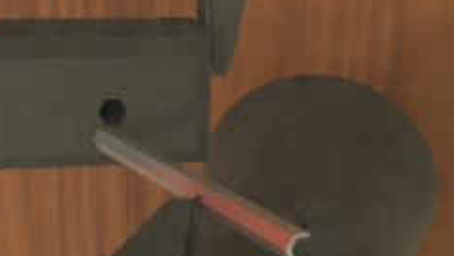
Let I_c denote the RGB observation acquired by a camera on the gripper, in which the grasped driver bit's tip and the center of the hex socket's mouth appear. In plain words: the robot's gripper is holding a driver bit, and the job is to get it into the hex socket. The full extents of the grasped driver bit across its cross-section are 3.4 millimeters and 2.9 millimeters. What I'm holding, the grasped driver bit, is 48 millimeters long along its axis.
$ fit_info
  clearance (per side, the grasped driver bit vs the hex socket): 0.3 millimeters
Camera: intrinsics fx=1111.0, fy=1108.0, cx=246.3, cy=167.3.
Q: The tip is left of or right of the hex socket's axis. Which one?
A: left
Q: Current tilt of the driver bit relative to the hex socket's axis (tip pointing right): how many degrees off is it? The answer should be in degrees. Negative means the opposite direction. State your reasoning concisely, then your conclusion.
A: Tip at (104, 138)
30 mm back along its center line: (213, 199)
If it were straight, that would be at (135, 216)
The difference has a component of 79.4 px right
At about 9.25 px/mm, that's 79.4 / 9.25 = 8.6 mm
Its rear end leans asin(8.6 / 30) = 17° that way, so its tip points left
Answer: -17
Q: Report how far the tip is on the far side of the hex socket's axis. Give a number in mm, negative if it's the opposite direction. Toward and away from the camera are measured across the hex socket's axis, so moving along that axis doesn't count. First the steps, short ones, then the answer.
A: Tip at (104, 138), hex socket at (112, 112)
Gap along the axis ≈ 0.5 mm
Pushed straight in, it lands at (104, 137)
Its miss has a component of 19.8 px farther from the camera
Scale that way ≈ 7.25 px/mm
Offset = 19.8 / 7.25 = 2.7 mm
Answer: +2.7
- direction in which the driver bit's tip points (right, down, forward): [-0.50, -0.25, 0.83]
